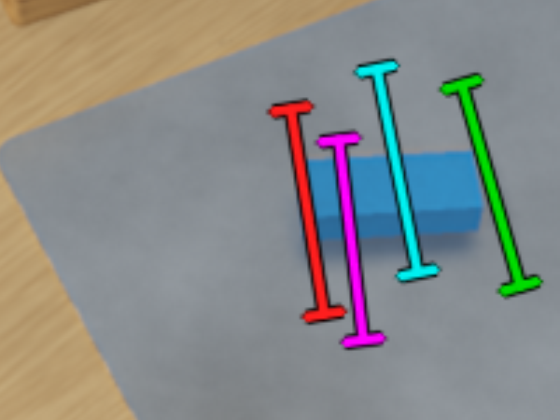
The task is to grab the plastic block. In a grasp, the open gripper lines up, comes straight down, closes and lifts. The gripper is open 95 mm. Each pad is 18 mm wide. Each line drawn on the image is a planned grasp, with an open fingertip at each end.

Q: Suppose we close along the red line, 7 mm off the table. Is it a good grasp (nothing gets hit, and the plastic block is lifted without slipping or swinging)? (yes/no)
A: yes
